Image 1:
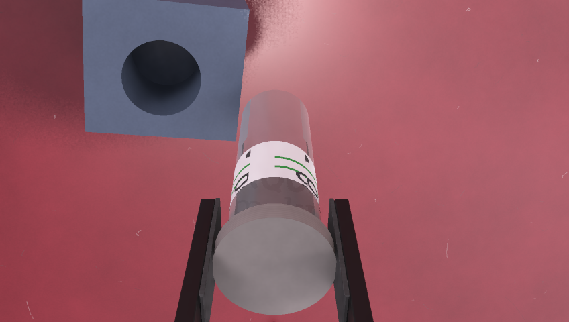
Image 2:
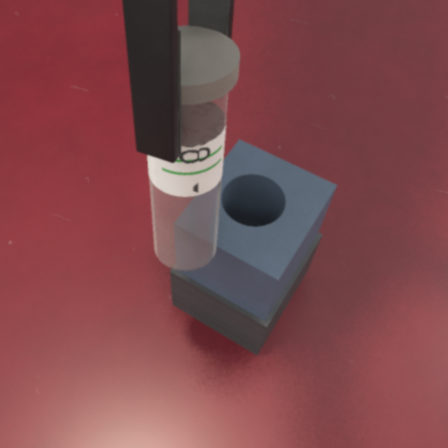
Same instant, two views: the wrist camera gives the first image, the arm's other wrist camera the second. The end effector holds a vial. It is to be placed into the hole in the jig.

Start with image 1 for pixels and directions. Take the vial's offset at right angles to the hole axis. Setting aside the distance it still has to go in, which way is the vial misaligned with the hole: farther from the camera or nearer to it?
Farther
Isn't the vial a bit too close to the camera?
No
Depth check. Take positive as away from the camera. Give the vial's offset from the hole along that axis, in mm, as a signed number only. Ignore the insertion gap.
+15
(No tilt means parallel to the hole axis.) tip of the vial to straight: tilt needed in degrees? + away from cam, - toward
+3°
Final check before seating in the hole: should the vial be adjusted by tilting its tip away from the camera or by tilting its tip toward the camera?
It should be adjusted by tilting its tip 3° away from the camera.
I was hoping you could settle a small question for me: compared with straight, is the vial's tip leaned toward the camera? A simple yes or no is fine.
Yes
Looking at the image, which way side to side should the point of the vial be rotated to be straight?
Left
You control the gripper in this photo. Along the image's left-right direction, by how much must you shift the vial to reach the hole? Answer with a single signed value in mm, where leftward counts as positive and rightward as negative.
+34 mm
